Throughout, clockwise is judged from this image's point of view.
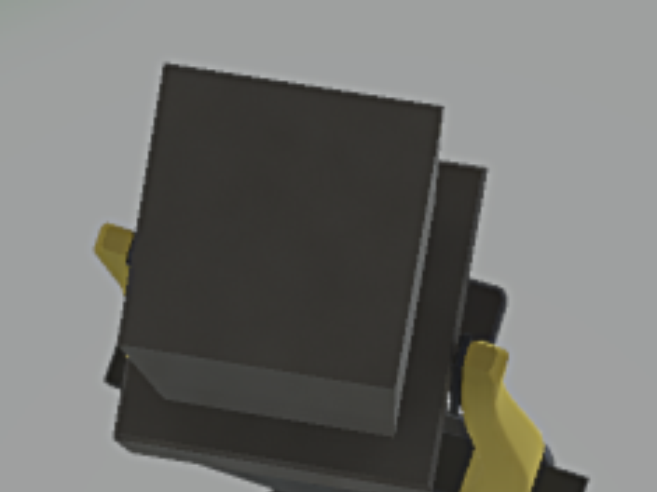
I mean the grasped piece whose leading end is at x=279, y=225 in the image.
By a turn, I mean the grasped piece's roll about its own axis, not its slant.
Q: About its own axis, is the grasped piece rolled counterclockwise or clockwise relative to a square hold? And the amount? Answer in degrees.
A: 9° counterclockwise
